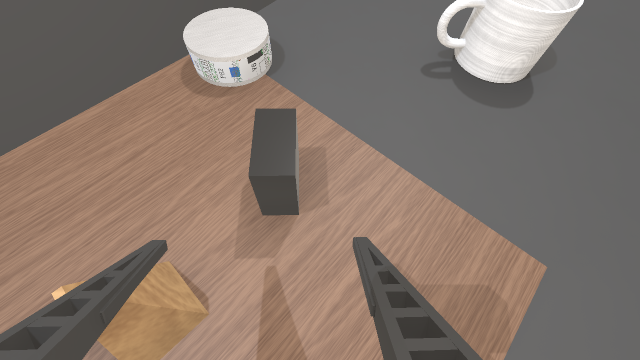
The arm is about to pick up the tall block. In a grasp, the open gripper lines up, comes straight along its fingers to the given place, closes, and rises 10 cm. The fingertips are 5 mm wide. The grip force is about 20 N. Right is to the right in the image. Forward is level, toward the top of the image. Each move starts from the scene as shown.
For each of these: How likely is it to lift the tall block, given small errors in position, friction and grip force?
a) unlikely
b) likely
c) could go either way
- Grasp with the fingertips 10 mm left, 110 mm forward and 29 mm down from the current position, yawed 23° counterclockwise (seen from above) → a
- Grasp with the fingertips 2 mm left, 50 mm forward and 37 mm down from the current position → c
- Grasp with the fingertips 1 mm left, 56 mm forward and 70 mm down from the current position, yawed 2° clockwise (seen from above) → b
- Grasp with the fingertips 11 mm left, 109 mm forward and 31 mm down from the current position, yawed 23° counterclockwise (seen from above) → a
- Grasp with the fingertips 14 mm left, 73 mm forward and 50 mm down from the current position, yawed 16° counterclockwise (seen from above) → b
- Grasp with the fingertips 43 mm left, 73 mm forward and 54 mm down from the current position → a
